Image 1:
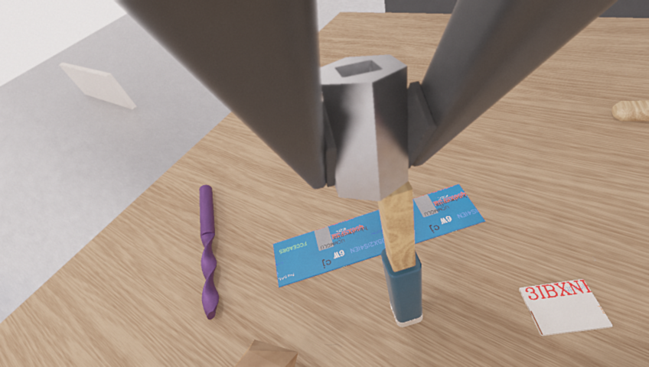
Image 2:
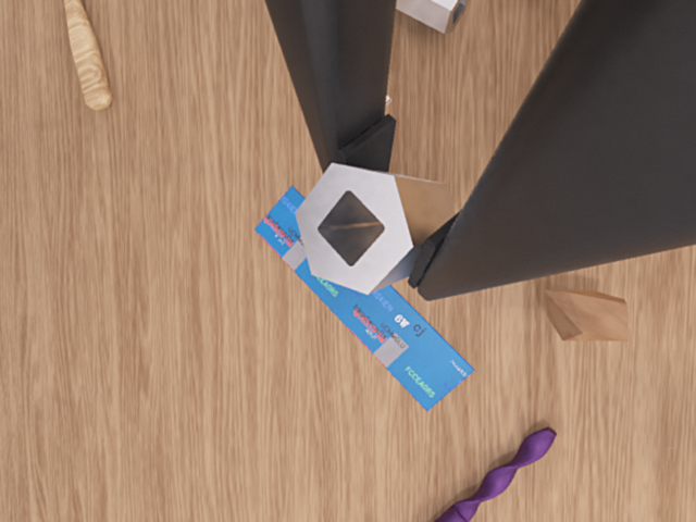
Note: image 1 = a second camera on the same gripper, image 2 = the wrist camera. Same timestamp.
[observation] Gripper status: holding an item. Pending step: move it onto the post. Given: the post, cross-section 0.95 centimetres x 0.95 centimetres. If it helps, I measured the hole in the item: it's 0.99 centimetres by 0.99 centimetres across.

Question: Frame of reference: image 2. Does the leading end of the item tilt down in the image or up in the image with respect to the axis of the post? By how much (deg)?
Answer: Up, 4°
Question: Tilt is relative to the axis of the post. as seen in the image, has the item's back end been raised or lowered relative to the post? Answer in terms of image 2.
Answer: it's been lowered.
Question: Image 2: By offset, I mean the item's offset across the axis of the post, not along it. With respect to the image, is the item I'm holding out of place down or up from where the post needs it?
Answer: down
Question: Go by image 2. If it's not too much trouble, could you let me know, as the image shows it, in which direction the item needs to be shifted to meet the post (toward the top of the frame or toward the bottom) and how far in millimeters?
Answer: Toward the top of the frame, 5 mm
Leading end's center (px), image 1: (368, 178)
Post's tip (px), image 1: (392, 183)
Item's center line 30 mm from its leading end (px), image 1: (358, 80)
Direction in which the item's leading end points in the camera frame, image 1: [0.15, 0.81, 0.57]
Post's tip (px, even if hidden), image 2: (396, 202)
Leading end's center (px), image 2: (413, 221)
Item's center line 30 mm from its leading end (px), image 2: (357, 227)
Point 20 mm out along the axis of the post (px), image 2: (382, 194)
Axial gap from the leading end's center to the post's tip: 5 mm
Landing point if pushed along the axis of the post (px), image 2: (415, 222)
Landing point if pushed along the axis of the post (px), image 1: (370, 189)
